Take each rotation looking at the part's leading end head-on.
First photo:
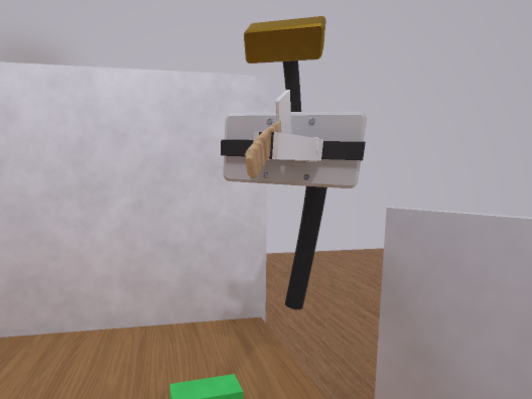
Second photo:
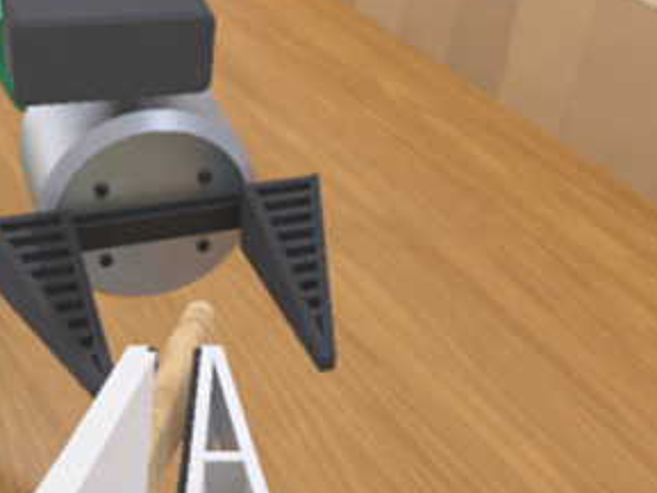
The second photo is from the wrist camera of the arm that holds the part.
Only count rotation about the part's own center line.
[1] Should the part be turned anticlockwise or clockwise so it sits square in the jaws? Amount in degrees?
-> clockwise, 5°
